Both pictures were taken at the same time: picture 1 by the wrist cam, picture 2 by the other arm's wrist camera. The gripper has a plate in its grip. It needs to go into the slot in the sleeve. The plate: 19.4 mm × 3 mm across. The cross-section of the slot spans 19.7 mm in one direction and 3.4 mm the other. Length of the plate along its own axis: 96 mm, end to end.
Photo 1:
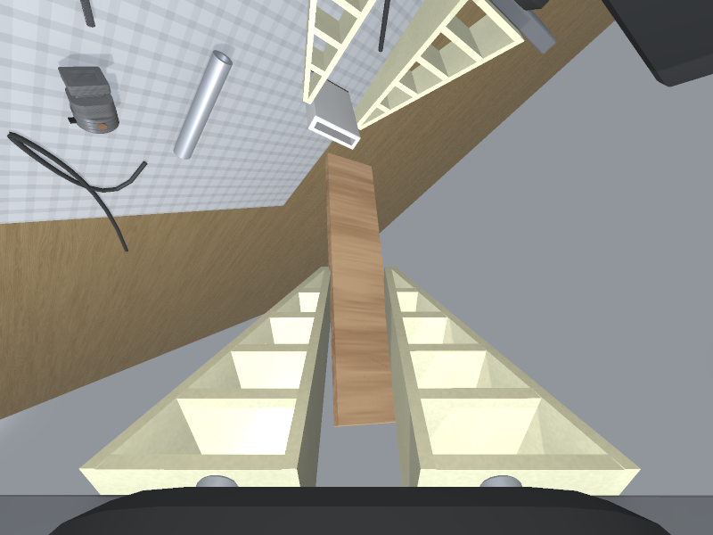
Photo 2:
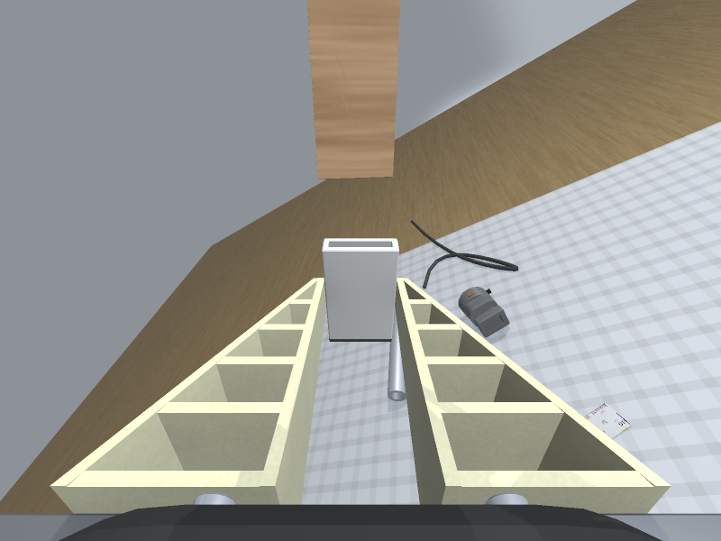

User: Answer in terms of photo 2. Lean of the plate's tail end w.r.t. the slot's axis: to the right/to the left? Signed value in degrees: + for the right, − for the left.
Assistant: 0

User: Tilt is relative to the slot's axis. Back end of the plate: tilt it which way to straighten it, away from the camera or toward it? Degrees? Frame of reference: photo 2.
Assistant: Toward the camera, 9°

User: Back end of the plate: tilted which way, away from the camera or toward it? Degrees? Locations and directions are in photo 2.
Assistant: Away from the camera, 9°

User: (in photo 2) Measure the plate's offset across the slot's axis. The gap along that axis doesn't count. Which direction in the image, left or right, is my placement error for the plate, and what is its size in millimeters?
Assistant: Left, 1.4 mm

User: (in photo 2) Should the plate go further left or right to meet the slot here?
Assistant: right

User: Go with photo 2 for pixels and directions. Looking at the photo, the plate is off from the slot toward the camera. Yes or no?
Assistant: Yes

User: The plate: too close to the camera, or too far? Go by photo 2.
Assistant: Too close

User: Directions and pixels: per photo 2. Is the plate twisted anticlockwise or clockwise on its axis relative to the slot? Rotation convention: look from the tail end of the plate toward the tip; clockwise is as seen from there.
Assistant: anticlockwise

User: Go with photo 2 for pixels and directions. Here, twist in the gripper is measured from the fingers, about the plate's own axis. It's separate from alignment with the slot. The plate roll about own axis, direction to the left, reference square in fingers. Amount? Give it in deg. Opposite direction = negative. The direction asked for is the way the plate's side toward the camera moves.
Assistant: 27

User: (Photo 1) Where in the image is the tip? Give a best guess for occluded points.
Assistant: (348, 161)

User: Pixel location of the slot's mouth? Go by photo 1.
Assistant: (335, 134)

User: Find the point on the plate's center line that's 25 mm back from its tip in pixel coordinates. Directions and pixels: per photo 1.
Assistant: (352, 212)

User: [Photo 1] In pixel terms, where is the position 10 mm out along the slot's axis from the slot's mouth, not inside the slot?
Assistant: (337, 147)

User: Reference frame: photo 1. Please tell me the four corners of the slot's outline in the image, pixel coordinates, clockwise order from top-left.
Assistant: (317, 121), (355, 140), (351, 145), (313, 127)

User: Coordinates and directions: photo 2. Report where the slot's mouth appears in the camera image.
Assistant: (360, 244)

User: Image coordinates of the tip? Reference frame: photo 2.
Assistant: (355, 177)

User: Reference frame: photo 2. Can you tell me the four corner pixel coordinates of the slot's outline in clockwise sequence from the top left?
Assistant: (329, 241), (391, 241), (392, 246), (328, 246)

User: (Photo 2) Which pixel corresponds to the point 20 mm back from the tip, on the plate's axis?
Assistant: (354, 89)

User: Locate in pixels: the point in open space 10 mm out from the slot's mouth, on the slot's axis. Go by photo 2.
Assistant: (360, 214)

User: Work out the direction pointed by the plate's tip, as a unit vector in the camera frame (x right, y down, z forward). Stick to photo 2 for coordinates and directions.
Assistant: [0.00, 0.89, 0.46]

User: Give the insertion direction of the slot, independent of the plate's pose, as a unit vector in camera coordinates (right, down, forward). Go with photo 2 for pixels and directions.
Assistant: [0.00, 0.80, 0.60]

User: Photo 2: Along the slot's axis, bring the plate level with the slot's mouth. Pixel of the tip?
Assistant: (356, 250)

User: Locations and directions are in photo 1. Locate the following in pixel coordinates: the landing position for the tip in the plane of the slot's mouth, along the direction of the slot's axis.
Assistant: (341, 129)
